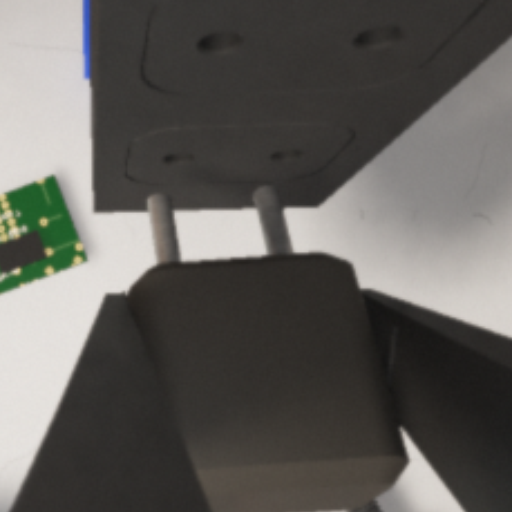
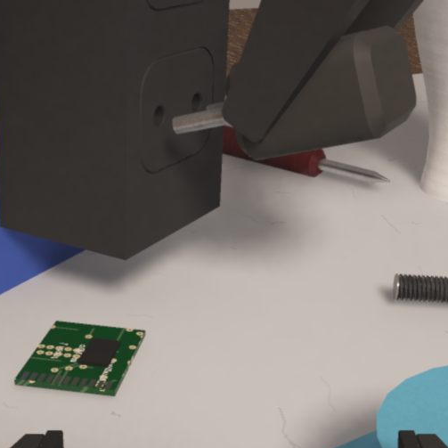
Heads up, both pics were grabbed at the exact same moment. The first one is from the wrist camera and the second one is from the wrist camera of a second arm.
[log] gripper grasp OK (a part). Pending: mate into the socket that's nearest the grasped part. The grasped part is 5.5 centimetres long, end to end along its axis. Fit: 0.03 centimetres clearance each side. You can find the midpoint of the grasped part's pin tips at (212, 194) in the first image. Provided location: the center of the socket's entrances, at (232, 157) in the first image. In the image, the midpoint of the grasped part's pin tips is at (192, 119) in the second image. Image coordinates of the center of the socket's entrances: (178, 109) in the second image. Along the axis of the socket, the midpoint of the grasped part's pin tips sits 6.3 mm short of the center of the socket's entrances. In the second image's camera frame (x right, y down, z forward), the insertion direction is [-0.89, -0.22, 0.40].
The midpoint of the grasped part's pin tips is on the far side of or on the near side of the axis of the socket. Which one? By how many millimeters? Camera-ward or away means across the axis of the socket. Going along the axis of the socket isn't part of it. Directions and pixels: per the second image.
near side, 3.2 mm

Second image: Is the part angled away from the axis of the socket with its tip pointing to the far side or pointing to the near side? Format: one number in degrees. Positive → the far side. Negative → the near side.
2

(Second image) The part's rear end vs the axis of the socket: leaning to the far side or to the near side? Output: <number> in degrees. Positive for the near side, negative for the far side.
2

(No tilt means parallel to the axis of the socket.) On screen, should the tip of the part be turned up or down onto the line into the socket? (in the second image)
up

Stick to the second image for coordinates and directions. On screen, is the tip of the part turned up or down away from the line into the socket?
down

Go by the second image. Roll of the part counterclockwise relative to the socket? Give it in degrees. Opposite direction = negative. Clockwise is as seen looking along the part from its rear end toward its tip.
-2
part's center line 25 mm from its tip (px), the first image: (237, 319)
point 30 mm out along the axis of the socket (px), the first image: (239, 325)
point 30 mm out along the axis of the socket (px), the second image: (281, 128)
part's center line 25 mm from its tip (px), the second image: (279, 101)
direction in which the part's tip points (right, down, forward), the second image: [-0.89, 0.12, 0.44]
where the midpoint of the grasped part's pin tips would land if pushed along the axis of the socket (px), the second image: (171, 115)
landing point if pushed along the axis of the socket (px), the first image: (210, 159)
